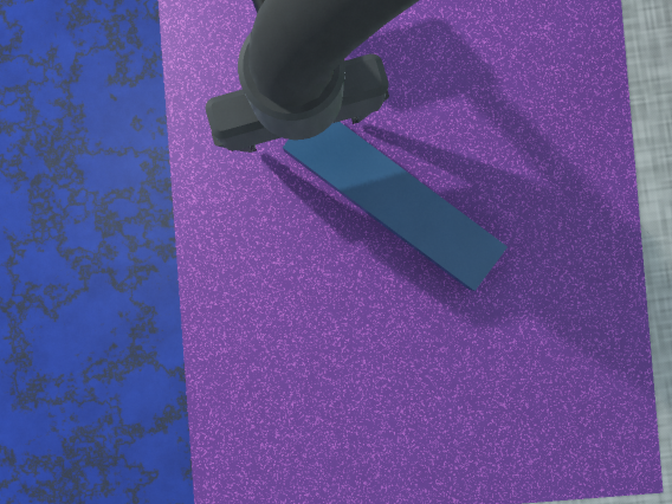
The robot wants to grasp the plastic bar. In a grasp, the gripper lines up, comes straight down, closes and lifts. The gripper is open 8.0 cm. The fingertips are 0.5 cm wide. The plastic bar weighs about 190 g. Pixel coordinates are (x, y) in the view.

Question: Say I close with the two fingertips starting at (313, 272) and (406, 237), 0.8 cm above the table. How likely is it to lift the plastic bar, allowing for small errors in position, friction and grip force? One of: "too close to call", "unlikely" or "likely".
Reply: unlikely
